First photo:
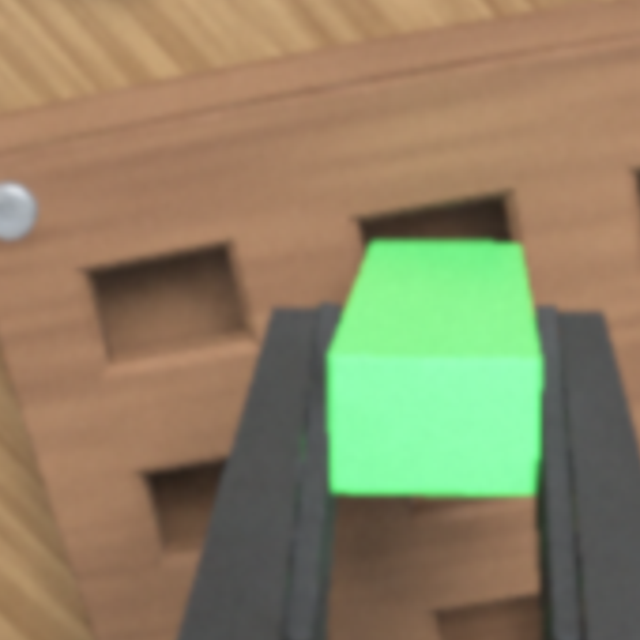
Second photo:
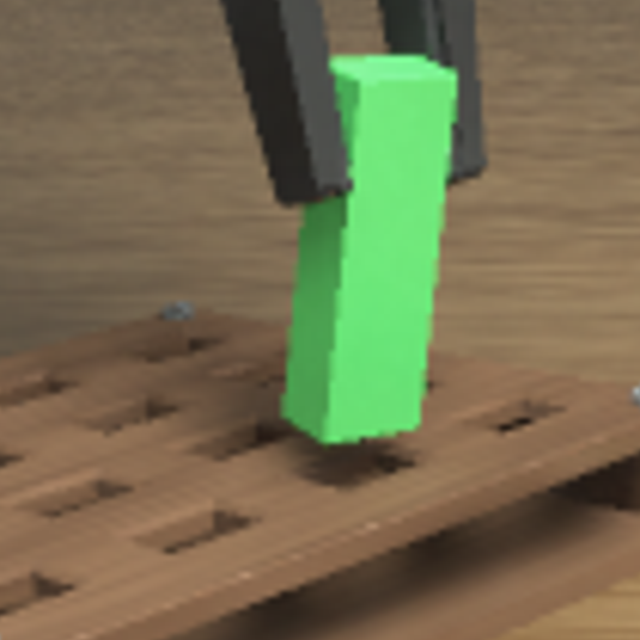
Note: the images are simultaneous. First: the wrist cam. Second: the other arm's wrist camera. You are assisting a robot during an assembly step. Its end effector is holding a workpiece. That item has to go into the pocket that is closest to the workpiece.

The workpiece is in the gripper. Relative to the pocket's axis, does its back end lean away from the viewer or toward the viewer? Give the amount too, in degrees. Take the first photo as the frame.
Toward, 11 deg

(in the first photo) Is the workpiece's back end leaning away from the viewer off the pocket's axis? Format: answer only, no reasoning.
No

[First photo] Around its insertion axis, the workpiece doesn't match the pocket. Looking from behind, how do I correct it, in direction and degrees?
Counter-clockwise by 10°

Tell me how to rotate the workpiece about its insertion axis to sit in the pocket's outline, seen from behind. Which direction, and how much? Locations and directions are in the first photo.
Counterclockwise, 10 degrees

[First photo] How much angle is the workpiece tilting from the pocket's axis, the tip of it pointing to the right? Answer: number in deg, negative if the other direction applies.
3

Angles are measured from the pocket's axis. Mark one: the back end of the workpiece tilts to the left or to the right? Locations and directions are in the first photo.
left

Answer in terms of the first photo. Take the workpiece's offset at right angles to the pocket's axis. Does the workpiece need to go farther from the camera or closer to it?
Closer to the camera, by 1.4 mm.

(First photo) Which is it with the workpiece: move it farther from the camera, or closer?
Move it closer to the camera, 1.4 mm.
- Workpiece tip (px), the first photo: (445, 292)
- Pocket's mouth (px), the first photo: (440, 260)
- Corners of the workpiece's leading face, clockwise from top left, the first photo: (372, 242), (519, 243), (518, 341), (372, 339)
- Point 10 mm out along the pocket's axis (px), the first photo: (446, 297)
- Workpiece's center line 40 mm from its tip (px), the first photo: (436, 398)
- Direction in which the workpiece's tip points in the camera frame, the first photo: [0.04, -0.24, 0.97]
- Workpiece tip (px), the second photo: (350, 424)
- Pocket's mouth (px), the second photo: (361, 465)
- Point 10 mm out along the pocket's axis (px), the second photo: (355, 390)
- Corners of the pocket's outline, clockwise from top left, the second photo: (289, 473), (374, 444), (432, 456), (347, 487)
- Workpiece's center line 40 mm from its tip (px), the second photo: (381, 127)
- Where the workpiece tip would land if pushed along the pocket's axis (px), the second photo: (353, 463)
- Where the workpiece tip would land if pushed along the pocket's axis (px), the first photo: (442, 272)

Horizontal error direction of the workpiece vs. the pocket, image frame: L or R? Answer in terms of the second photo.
L

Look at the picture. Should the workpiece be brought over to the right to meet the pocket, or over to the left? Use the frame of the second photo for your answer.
right
